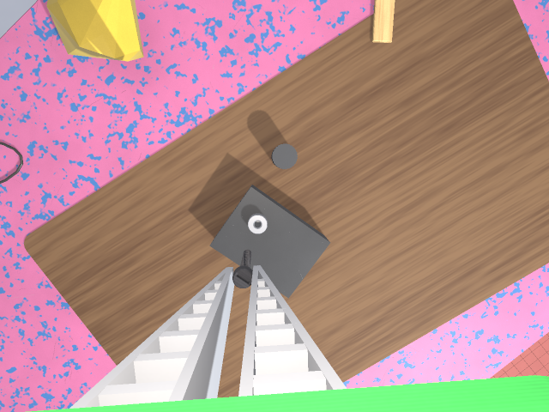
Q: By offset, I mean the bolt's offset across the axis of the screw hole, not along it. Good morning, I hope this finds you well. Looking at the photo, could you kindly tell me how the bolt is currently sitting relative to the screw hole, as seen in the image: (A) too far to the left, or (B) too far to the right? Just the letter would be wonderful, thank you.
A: A
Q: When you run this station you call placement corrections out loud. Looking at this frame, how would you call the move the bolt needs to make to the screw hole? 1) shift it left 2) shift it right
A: 2
